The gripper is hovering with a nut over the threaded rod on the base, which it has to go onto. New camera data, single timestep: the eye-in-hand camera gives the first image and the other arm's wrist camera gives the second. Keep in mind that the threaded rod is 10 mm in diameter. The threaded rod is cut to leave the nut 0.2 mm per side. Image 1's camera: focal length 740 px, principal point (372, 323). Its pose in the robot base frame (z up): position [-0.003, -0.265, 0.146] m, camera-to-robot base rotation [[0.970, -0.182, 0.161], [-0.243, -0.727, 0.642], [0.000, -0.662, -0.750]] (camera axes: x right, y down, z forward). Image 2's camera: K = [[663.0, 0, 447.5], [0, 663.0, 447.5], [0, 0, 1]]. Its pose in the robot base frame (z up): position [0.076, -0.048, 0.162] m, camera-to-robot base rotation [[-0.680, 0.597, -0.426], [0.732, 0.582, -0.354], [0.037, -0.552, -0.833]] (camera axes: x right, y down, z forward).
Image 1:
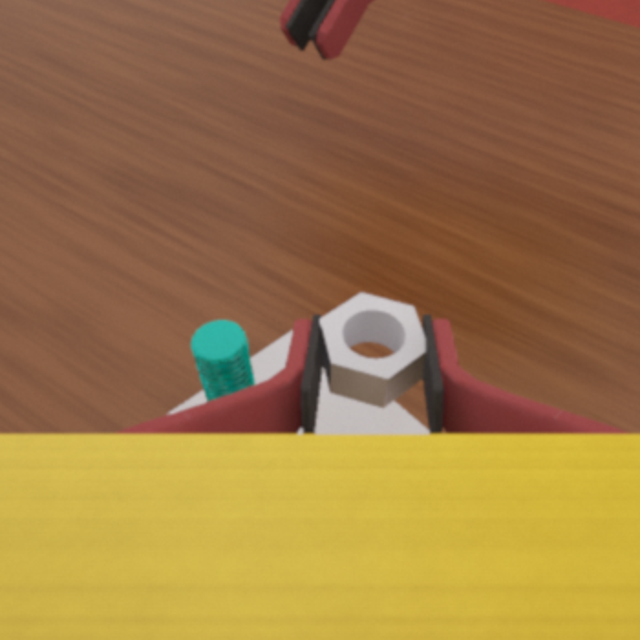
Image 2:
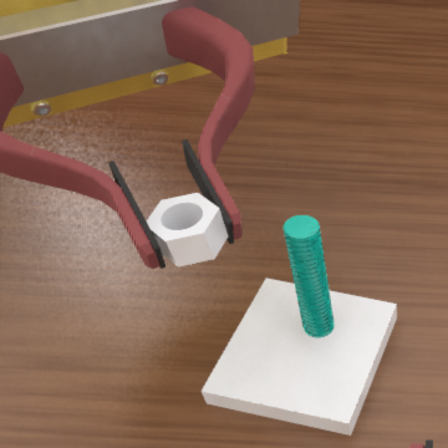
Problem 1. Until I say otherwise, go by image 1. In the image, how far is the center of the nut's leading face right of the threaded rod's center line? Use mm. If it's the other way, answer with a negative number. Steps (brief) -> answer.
Leading end at (370, 365), threaded rod at (218, 339)
Gap along the axis ≈ 0.8 mm
Pushed straight on, it lands at (370, 368)
Its miss has a component of 147.1 px right
Scale that way ≈ 5.74 px/mm
Offset = 147.1 / 5.74 = 25.6 mm
Answer: 25.6
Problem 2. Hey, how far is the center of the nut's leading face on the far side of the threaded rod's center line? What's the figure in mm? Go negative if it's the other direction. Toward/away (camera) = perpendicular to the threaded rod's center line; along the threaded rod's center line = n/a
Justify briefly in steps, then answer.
Image 1: leading end at (370, 365), threaded rod at (218, 339)
Image 2: leading end at (194, 243), threaded rod at (301, 225)
Let g be the gap along the axis, d the offset away from image 1's camera, and s the offset to the right in image 1
s ≈ 25.6 mm
In image 1 it looks -10.4 mm out along the axis: 0.66 g + 0.74 d - 0.11 s = -10.4
In image 2 it looks -1.1 mm out along the axis: 0.79 g - 0.53 d - 0.3 s = -1.1
Solving: g = 0.9 mm, d = -11.1 mm
Answer: -11.1
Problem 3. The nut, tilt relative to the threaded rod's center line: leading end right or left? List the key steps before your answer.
Leading end at (370, 365)
10 mm back along its center line: (374, 327)
If it were straight, that would be at (370, 327)
The difference has a component of 4.3 px right
At about 6.16 px/mm, that's 4.3 / 6.16 = 0.7 mm
Its rear end leans asin(0.7 / 10) = 4° that way, so its leading end points left
Answer: Left
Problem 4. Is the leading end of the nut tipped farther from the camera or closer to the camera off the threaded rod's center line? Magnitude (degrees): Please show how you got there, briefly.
Leading end at (370, 365)
10 mm back along its center line: (374, 327)
If it were straight, that would be at (370, 327)
The difference has a component of 1.1 px closer to the camera
At about 4.72 px/mm, that's 1.1 / 4.72 = 0.2 mm
Its rear end leans asin(0.2 / 10) = 1° that way, so its leading end points farther from the camera
Answer: Farther, 1°
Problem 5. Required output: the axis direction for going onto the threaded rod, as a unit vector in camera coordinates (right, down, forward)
[0.00, 0.66, 0.75]
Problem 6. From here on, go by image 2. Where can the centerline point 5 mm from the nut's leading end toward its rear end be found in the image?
(187, 227)
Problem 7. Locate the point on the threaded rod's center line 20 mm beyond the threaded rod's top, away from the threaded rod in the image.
(288, 157)
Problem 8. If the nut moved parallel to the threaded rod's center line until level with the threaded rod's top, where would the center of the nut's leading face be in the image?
(195, 245)
